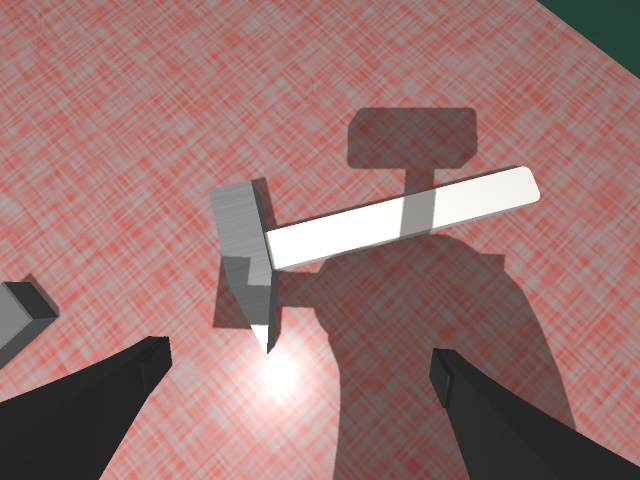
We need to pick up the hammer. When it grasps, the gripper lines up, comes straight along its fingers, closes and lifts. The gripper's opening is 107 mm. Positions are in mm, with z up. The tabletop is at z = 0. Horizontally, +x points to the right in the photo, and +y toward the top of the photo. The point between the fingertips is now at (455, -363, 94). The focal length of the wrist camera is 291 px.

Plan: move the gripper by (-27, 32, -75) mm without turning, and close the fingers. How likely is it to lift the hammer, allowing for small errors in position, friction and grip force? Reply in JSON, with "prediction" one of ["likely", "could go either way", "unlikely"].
{"prediction": "could go either way"}

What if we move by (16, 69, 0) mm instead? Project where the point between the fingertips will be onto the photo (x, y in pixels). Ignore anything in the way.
(336, 195)

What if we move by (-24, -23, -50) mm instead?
(264, 379)

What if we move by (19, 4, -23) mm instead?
(341, 337)

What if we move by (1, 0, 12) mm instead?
(300, 363)

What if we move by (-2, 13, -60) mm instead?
(305, 312)

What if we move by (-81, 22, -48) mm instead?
(170, 298)

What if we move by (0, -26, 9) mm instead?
(296, 437)

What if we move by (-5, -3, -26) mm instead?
(293, 351)
